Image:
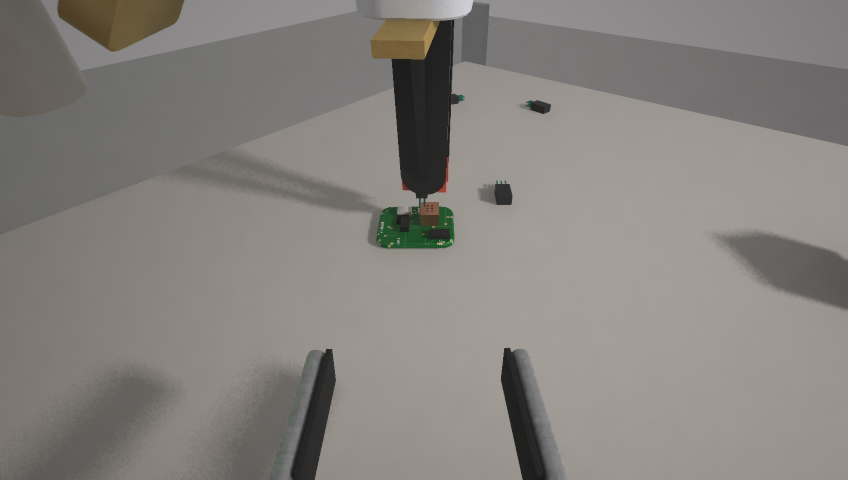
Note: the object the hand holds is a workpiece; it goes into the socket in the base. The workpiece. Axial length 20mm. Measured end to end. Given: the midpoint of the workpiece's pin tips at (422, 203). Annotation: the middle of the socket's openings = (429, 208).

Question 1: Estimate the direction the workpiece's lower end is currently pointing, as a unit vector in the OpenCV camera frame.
[0.02, 0.77, 0.63]
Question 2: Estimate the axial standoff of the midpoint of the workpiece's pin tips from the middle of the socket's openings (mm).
2.5 mm
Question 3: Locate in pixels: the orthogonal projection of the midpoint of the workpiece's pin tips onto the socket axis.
(429, 204)
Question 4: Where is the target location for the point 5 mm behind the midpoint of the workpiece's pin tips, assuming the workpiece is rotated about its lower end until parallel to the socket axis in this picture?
(422, 195)
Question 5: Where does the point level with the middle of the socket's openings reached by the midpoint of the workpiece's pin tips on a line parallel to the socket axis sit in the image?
(422, 207)
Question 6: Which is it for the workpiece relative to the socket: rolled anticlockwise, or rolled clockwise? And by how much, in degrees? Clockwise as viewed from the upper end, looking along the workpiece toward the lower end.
Unclear from this view: probably between 13.0 deg clockwise and 27.0 deg anticlockwise. A closer look or another angle would help.
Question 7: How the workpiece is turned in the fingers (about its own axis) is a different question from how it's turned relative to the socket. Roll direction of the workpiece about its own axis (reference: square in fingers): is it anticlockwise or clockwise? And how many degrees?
Hard to tell from this view: somewhere between 5.0 deg clockwise and 35.0 deg anticlockwise. A closer look or another angle would help.
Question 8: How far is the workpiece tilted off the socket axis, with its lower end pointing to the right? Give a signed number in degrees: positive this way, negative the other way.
-0.1
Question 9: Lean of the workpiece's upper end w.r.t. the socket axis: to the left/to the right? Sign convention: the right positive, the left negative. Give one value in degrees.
+0.1
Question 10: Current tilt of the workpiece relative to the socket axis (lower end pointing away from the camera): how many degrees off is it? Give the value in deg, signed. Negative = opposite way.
+2.1
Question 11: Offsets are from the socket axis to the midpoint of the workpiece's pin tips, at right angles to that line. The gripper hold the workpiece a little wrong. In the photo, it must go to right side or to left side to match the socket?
Right side
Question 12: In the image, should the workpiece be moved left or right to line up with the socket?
Right
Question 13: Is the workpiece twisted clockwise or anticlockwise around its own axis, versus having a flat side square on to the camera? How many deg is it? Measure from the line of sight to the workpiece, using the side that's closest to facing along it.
Can't tell exactly from this view: probably between 13.0 deg clockwise and 27.0 deg anticlockwise. I'd look again from closer, or from another side.
